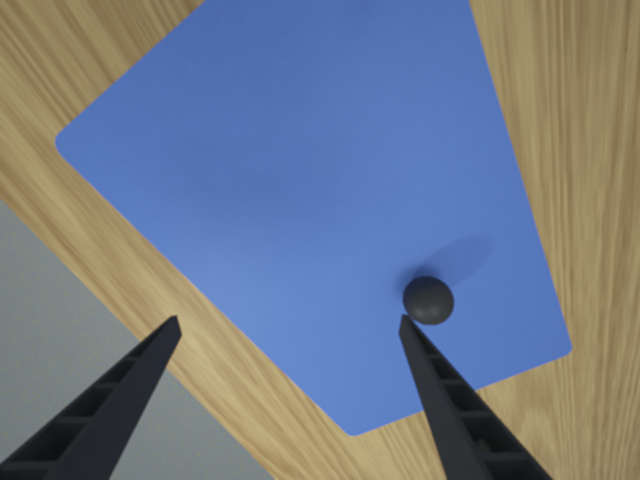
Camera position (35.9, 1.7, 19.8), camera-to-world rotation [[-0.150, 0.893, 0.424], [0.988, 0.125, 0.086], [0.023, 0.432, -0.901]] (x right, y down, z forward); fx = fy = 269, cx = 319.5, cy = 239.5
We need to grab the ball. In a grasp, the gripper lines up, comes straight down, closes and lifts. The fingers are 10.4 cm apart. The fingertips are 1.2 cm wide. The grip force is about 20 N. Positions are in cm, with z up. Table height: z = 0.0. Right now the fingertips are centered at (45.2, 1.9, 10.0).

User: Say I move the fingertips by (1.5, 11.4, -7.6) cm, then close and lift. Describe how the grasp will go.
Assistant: It slips out as the fingers close.

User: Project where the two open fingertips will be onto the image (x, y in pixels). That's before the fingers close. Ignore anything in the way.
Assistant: (374, 284) and (504, 284)
